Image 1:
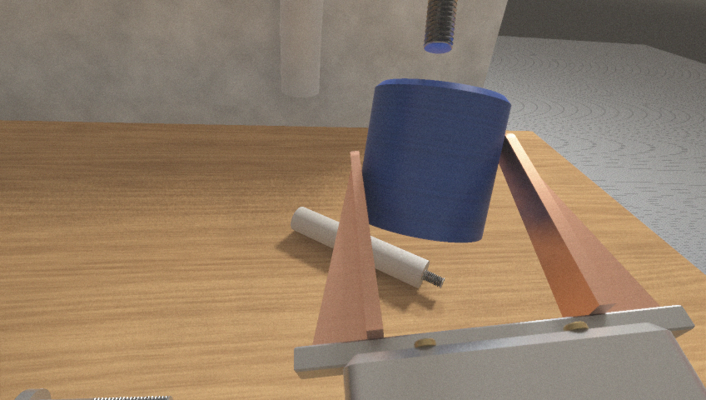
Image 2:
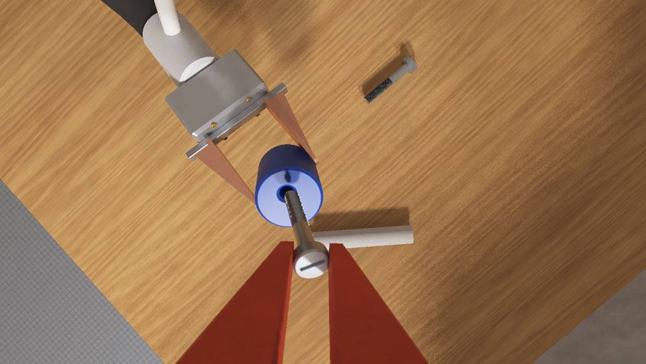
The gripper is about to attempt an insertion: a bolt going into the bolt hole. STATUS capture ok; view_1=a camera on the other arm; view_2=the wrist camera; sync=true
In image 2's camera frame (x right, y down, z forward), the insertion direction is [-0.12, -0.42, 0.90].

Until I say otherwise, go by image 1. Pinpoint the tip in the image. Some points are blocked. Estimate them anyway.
(437, 48)
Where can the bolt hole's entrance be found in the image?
(442, 89)
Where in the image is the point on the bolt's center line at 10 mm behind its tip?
(440, 18)
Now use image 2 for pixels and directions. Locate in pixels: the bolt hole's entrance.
(287, 193)
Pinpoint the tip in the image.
(291, 196)
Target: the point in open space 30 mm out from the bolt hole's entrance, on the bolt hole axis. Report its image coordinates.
(288, 215)
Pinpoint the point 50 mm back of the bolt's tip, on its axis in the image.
(306, 245)
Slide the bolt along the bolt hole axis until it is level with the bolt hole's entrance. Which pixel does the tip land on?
(290, 188)
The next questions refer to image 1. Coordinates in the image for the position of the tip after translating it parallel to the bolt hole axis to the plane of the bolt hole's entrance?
(430, 87)
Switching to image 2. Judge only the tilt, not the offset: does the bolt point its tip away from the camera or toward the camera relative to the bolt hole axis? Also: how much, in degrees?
Toward, 5°
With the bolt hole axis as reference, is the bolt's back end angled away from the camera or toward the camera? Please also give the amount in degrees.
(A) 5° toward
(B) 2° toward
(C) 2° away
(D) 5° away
D
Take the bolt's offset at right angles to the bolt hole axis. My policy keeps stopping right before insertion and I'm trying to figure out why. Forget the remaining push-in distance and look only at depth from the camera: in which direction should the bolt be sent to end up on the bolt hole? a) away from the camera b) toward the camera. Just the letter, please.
a
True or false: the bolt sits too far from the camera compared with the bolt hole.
False
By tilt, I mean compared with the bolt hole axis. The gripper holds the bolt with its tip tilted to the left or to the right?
The tip is tilted to the left.
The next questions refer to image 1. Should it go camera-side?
No.
